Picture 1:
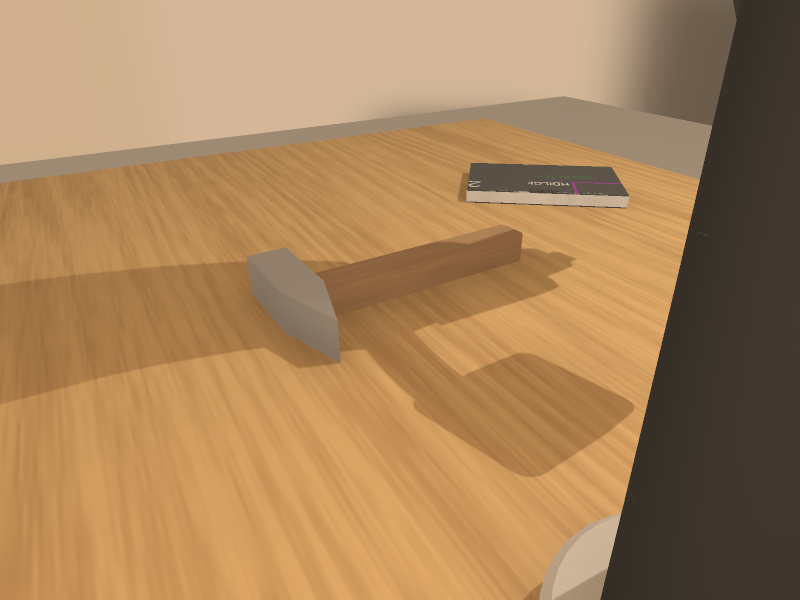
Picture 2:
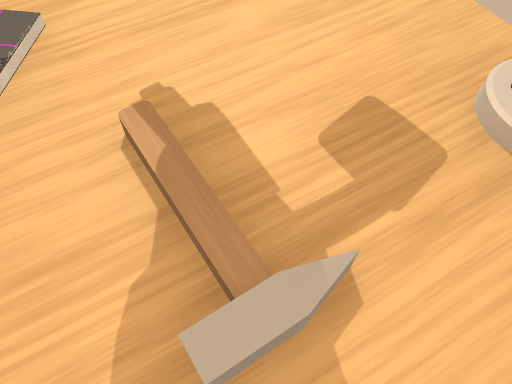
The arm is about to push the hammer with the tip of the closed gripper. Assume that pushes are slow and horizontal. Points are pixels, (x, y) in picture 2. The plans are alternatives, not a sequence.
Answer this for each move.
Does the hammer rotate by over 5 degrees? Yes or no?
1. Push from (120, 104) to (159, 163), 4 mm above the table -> No
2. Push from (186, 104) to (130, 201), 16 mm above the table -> Yes
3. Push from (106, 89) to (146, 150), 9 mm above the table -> No
